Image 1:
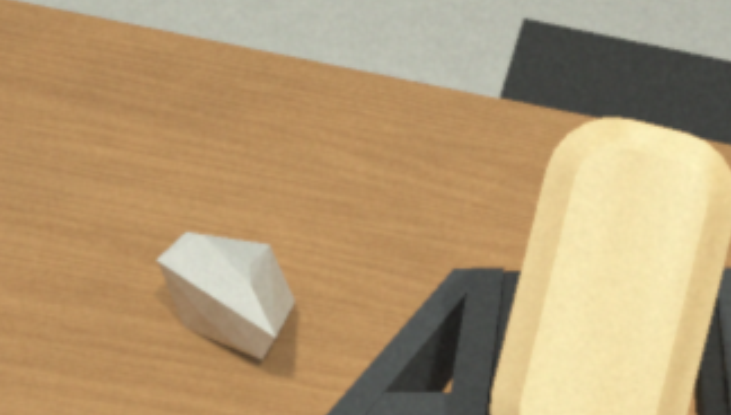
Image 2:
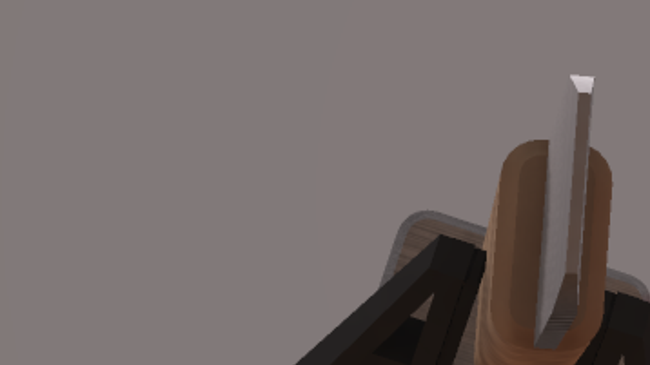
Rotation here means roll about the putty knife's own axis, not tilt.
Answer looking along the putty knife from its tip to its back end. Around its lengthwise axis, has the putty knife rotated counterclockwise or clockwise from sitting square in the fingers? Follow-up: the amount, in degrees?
Counterclockwise, 13.8°
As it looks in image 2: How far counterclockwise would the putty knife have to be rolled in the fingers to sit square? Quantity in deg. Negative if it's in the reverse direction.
-13.8
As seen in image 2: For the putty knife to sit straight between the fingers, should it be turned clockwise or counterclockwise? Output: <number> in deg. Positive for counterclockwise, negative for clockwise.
-13.8
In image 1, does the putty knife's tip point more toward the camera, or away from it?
Away
